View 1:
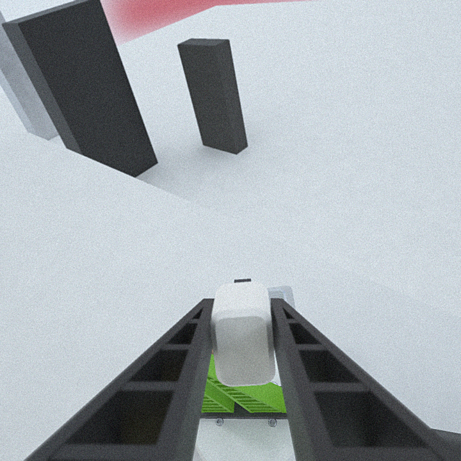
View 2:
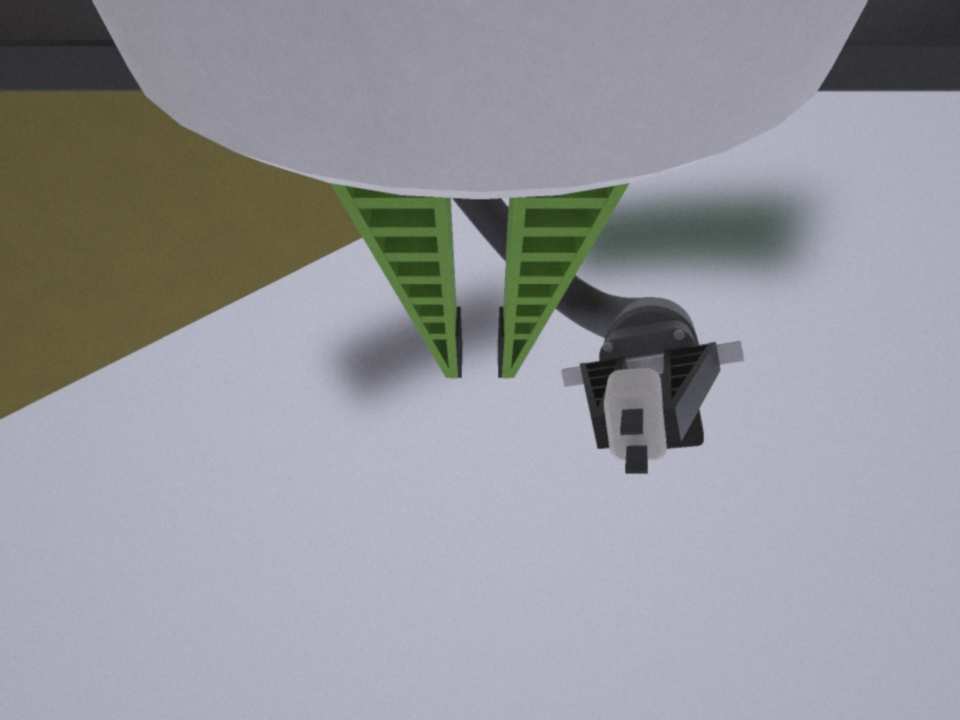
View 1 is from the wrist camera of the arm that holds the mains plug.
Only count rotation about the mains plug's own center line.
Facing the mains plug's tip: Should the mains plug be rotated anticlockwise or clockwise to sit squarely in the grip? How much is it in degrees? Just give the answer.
anticlockwise, 5°
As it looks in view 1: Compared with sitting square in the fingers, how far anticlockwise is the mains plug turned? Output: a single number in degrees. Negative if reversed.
5
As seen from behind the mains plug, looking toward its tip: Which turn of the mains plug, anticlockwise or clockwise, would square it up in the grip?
clockwise
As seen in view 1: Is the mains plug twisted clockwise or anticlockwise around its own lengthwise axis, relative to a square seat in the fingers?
anticlockwise
